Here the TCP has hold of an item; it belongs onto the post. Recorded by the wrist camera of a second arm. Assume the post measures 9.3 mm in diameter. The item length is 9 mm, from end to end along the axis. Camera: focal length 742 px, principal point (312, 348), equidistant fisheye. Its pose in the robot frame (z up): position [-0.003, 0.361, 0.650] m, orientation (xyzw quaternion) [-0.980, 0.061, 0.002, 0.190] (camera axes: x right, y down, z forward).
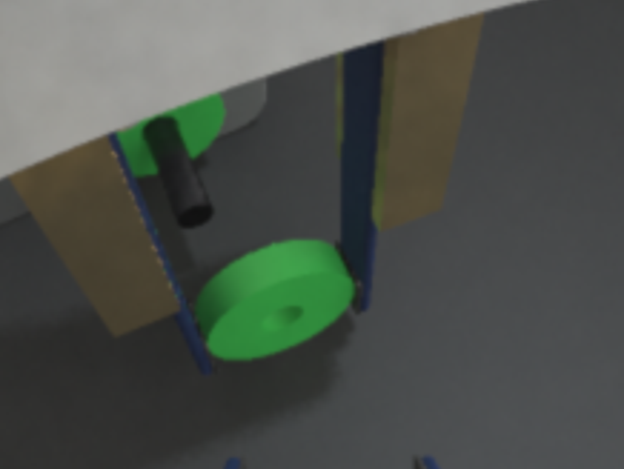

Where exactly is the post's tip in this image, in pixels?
(195, 216)
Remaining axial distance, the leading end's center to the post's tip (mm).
22.6 mm
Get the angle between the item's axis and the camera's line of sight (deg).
64
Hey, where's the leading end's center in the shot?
(267, 286)
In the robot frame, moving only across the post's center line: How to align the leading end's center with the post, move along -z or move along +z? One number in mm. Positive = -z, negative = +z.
-3.8
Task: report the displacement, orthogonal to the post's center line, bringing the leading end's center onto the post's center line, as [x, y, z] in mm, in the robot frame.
[-8.9, -2.6, 3.8]
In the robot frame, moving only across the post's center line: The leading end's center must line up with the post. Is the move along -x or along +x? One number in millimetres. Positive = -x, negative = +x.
8.9
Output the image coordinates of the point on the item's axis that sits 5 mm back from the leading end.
(275, 304)
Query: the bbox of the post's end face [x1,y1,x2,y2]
[177, 204, 214, 229]
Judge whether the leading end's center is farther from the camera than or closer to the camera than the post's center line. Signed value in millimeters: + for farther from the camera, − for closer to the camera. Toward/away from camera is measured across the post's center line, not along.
4.5
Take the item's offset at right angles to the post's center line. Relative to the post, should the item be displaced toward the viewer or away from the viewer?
Toward the viewer
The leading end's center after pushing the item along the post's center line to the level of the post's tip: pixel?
(233, 211)
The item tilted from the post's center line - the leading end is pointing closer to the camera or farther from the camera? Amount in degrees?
0°
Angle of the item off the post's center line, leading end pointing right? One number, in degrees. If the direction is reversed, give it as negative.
0
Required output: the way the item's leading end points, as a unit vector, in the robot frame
[-0.28, 0.96, 0.00]
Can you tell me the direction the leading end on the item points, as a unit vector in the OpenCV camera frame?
[-0.39, -0.85, 0.35]
